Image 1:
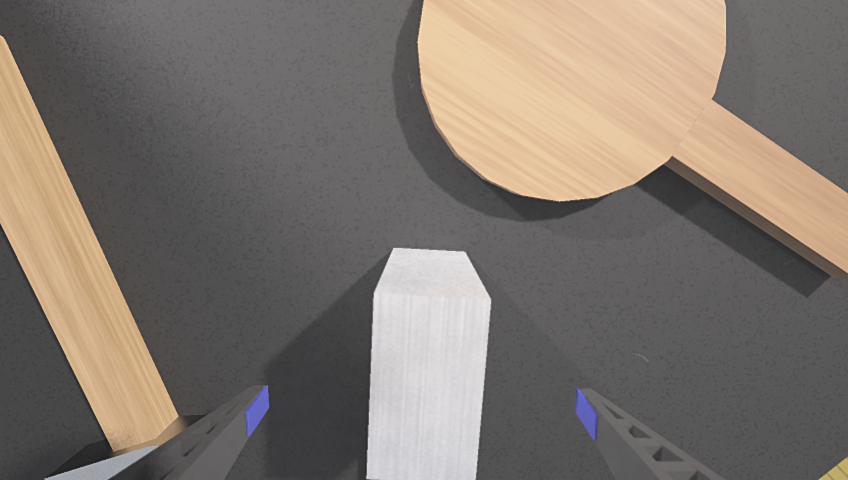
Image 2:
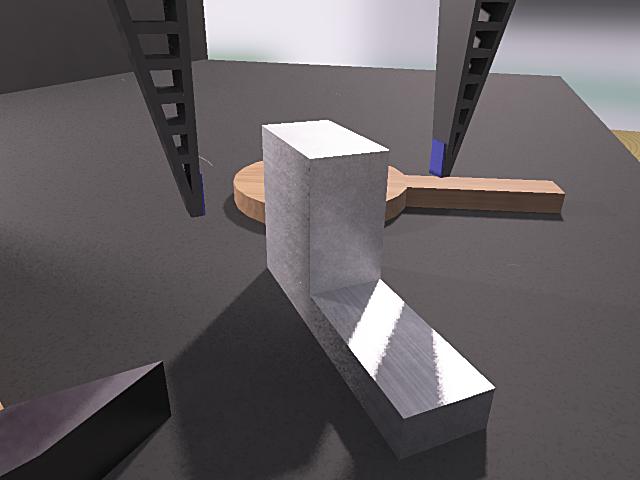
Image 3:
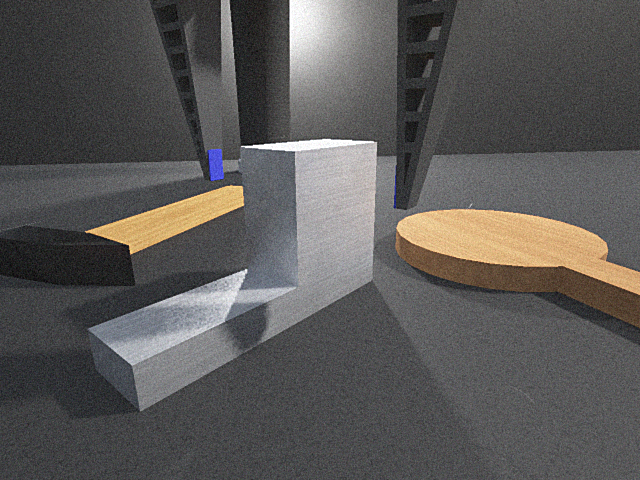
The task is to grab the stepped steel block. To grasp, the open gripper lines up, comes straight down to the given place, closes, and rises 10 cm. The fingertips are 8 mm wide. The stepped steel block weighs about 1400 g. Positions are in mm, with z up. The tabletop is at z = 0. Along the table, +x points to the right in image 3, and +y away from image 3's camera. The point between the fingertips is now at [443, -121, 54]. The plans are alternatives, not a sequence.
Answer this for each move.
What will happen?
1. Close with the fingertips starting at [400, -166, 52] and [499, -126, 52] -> It slips out as the fingers close.
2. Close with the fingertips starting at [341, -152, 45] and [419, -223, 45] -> The fingers miss it, and close on air.
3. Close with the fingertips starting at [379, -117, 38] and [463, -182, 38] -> The fingers miss it, and close on air.
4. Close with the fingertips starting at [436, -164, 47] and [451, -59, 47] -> It slips out as the fingers close.
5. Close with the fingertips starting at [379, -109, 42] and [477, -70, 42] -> It slips out as the fingers close.
